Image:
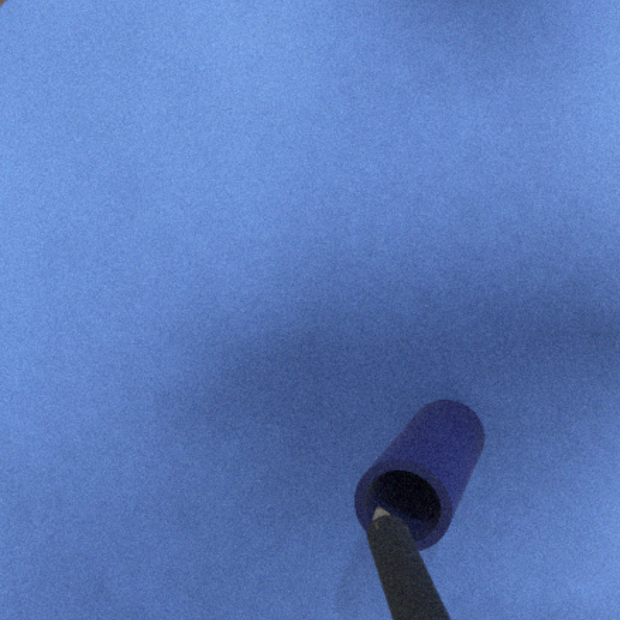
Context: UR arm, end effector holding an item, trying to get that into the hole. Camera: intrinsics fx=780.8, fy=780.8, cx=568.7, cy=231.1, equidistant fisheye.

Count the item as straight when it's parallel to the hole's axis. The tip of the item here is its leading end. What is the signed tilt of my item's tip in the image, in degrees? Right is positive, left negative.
-21°
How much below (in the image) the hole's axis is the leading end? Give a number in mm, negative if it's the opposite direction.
0.4
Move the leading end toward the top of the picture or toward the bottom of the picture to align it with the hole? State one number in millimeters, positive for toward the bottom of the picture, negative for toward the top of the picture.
-0.4
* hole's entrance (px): (402, 507)
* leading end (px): (378, 508)
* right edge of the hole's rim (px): (441, 509)
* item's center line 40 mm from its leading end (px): (415, 605)
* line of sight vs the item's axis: 21°
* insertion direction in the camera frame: [0.02, -0.01, 1.00]
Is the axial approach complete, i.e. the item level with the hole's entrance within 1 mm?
yes
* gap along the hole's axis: 0.3 mm
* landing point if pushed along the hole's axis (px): (378, 507)
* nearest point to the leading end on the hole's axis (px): (402, 507)
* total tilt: 22°
